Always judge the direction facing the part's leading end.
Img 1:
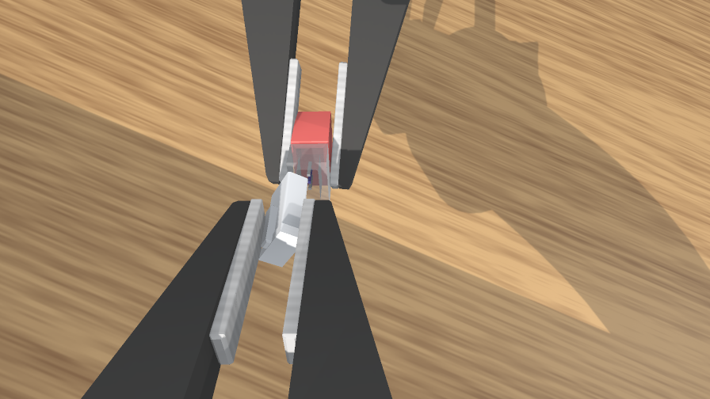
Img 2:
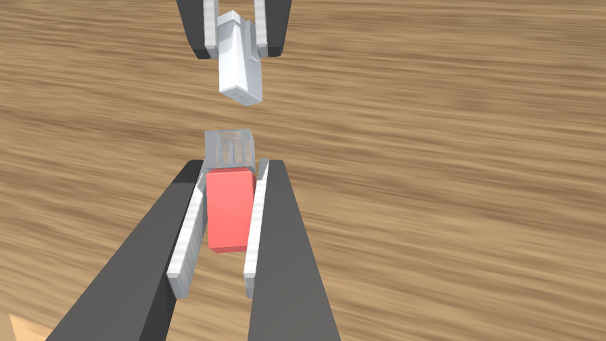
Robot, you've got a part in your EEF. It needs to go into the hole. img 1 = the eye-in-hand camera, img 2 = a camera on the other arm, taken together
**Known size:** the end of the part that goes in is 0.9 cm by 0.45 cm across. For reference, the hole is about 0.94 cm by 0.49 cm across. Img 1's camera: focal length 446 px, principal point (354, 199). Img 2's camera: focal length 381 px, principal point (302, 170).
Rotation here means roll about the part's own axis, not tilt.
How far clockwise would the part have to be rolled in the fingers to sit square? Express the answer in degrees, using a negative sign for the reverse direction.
+32

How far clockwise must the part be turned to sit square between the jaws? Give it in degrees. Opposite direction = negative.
+32
